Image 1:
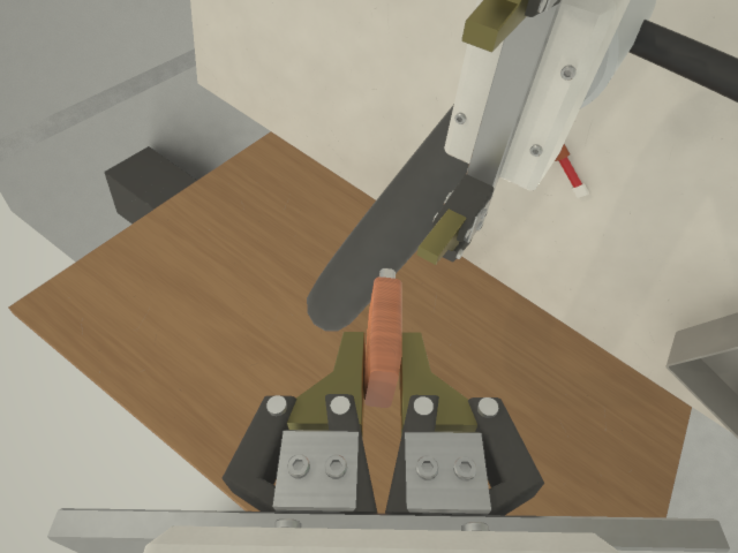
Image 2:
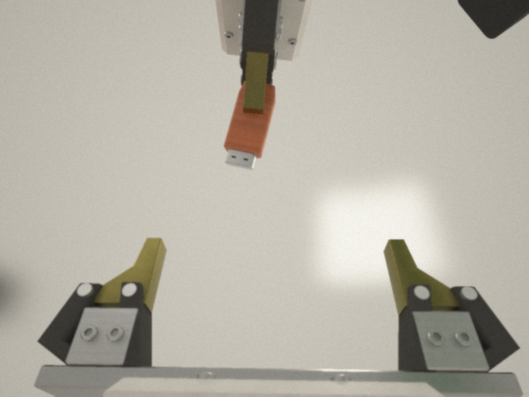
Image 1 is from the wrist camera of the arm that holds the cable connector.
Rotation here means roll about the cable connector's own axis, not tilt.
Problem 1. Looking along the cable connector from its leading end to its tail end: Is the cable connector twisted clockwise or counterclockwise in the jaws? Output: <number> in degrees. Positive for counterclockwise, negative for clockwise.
+8
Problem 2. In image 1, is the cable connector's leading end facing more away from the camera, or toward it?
away
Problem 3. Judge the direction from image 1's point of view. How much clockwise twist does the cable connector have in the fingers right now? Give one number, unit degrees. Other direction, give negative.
+8
